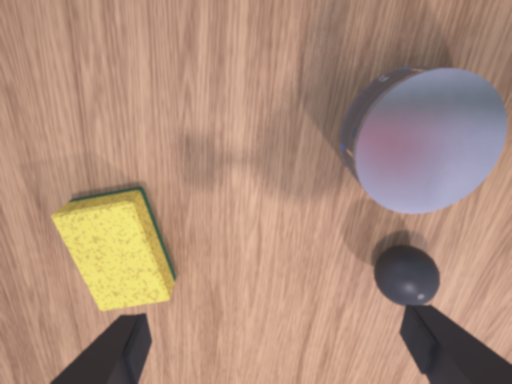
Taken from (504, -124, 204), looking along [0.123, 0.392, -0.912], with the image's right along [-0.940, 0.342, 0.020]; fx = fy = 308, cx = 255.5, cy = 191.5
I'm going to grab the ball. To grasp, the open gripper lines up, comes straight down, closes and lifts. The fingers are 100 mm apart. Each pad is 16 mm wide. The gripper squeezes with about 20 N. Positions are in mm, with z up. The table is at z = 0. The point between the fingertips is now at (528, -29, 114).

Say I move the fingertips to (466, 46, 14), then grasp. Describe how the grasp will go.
It's held firmly, and lifts cleanly.

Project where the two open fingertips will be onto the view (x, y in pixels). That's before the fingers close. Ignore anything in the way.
(308, 266) and (438, 262)

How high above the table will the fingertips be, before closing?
14 mm
